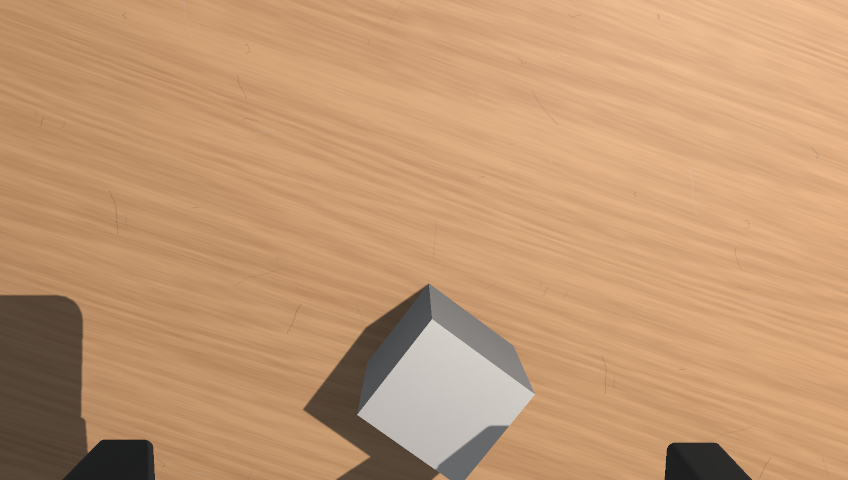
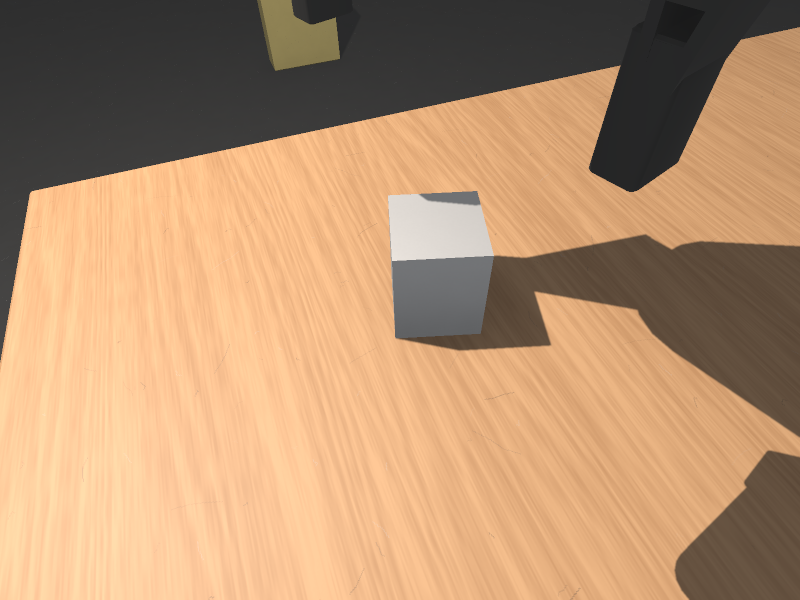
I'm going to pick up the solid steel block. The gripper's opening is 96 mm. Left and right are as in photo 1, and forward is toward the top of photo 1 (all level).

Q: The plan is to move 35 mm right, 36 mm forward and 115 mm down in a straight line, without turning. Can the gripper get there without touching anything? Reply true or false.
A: false
